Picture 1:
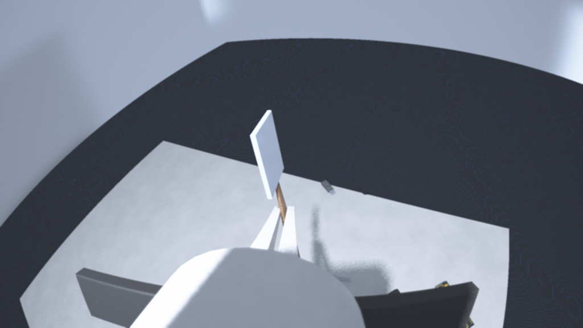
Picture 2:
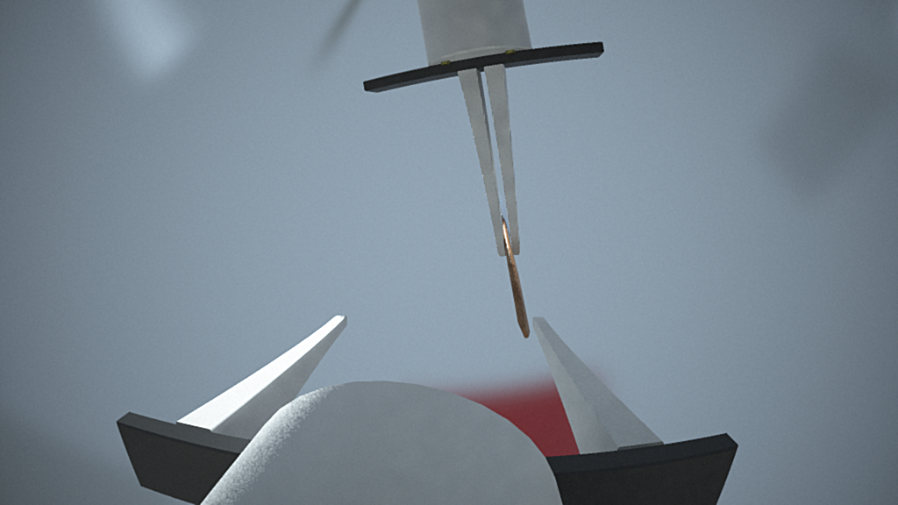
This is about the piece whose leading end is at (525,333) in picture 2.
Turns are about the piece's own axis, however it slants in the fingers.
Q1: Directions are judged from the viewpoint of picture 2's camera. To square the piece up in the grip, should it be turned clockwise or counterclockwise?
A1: Clockwise
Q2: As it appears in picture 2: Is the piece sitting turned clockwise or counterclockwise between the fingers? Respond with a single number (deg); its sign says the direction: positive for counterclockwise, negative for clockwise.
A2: +9
